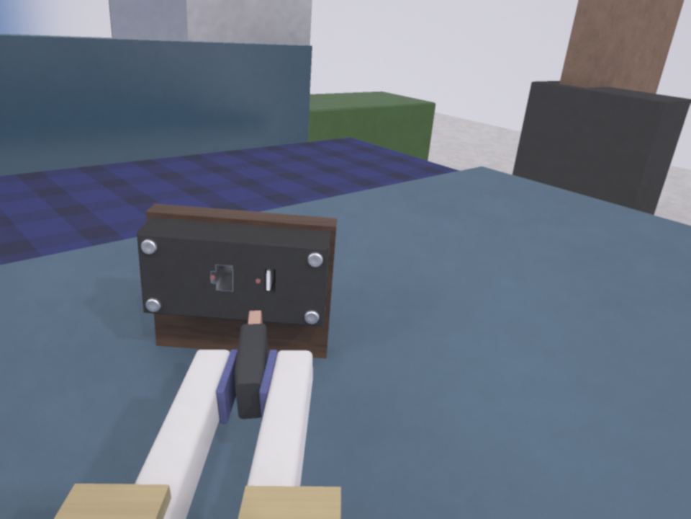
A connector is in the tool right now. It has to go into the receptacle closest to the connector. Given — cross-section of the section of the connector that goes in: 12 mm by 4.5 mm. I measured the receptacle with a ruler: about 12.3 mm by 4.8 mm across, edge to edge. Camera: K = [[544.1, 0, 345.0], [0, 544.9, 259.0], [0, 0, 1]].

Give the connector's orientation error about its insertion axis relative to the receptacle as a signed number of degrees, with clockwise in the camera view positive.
-5°
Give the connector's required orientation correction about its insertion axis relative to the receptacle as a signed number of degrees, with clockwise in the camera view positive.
5°
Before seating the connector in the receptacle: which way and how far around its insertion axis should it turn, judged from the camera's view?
clockwise 5°
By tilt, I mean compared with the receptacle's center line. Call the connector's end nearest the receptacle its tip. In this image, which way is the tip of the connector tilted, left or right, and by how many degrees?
Left, 7 degrees
